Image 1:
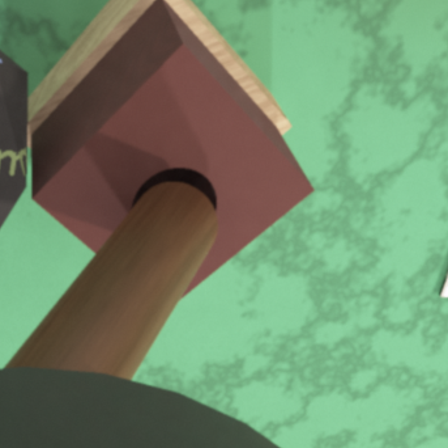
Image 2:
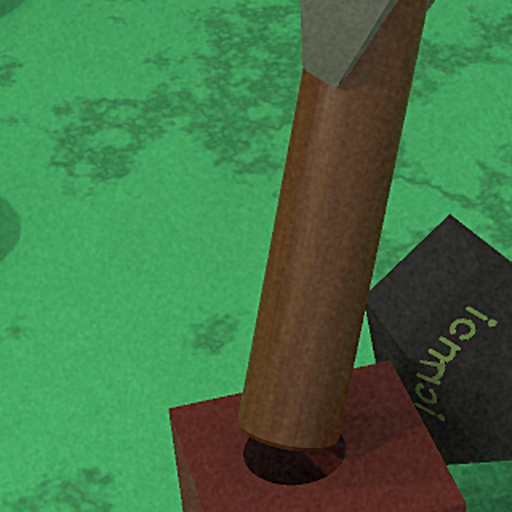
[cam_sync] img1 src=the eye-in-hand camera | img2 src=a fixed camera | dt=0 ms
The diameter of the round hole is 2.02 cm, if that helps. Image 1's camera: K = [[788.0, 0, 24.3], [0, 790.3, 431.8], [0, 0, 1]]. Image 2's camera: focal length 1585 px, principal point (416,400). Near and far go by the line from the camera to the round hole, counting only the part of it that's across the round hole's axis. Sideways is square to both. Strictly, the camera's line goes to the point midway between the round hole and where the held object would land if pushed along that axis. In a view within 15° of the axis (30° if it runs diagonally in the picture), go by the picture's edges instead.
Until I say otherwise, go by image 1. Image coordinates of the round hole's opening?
(173,208)

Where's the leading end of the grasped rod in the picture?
(176,221)

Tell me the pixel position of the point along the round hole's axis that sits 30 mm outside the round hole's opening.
(194,276)

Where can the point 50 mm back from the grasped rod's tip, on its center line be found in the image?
(98,333)

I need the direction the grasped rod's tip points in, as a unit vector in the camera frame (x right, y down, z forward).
[0.43, -0.61, 0.67]

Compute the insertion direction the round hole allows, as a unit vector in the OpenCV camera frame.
[0.00, -0.68, 0.74]

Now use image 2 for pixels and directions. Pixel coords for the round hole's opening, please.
(294,450)

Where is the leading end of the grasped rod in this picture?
(287,434)

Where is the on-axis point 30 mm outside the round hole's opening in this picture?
(285,328)

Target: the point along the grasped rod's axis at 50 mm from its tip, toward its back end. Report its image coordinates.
(336,184)

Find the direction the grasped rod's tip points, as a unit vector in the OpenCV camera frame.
[-0.21, 0.93, 0.29]

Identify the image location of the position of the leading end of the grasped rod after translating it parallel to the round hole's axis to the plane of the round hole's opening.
(288,449)

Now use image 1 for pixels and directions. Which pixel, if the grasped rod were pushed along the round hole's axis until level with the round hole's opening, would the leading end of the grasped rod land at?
(174,213)

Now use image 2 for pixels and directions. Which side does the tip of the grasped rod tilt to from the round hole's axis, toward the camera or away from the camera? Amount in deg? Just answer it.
Toward, 21 degrees

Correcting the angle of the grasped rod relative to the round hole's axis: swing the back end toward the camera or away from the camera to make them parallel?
Toward

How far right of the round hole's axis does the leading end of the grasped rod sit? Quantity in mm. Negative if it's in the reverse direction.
-1

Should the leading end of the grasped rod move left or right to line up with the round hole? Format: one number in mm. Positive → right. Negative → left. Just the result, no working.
1

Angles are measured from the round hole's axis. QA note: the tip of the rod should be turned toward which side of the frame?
Right
